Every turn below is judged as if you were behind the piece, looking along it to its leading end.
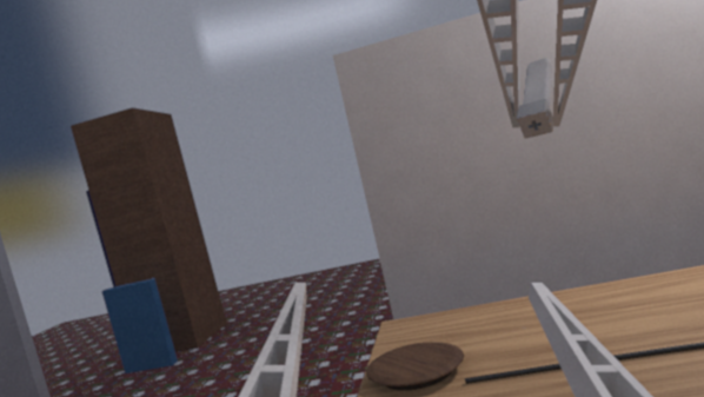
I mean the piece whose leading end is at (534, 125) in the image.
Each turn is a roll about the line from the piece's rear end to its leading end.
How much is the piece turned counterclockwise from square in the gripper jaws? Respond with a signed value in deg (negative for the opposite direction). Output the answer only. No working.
-16.1
